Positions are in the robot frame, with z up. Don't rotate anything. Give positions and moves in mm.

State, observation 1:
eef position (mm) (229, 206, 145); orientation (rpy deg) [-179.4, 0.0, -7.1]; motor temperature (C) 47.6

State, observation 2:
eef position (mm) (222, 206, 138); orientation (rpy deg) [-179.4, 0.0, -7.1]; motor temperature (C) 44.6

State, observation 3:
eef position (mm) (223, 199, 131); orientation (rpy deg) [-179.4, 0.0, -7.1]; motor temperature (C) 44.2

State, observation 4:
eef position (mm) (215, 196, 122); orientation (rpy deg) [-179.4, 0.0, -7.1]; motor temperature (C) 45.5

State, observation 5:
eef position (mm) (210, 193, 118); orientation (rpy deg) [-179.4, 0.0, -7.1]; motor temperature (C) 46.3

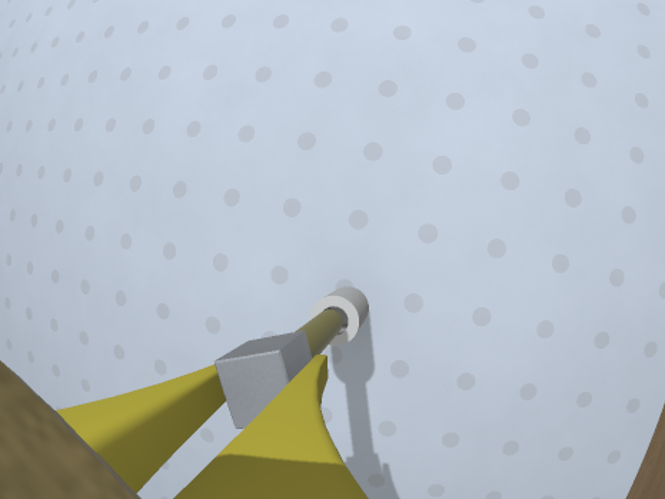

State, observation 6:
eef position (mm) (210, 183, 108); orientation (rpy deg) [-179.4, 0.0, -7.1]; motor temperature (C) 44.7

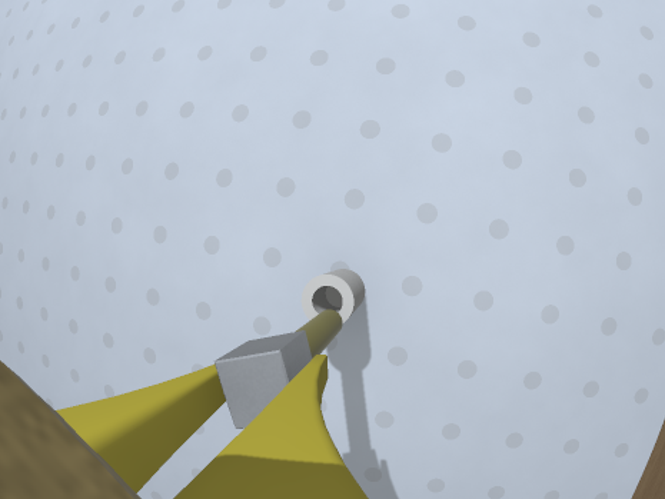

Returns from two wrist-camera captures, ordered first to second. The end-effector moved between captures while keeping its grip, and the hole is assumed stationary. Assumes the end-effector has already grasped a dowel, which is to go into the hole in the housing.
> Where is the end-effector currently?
(210, 183, 108)
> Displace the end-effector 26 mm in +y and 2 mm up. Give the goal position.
(210, 209, 110)
